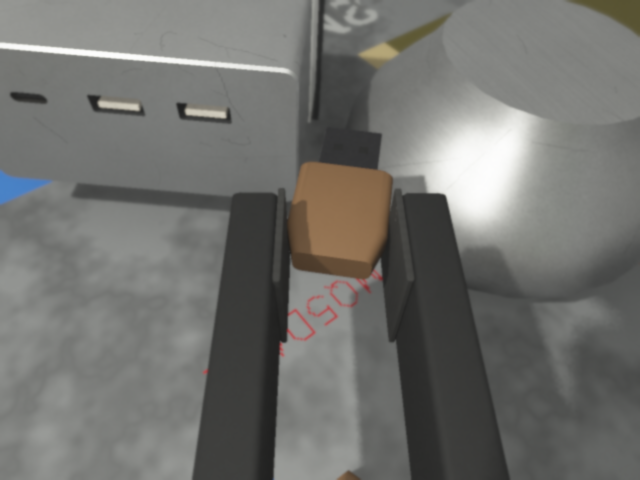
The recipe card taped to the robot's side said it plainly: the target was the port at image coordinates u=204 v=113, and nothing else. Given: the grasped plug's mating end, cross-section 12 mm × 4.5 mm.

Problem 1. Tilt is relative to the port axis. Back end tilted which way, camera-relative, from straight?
Away from the camera.
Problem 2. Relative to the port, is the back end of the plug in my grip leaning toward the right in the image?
No
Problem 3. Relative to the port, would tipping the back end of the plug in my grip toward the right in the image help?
Yes
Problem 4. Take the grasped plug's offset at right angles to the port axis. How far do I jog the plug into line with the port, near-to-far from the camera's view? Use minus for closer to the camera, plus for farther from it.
+11.6 mm
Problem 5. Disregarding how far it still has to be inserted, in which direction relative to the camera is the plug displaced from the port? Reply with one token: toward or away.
toward
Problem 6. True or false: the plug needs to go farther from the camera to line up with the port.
True
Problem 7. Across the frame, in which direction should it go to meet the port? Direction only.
left
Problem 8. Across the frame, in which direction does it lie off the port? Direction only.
right
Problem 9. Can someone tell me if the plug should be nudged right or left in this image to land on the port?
It should be nudged left.
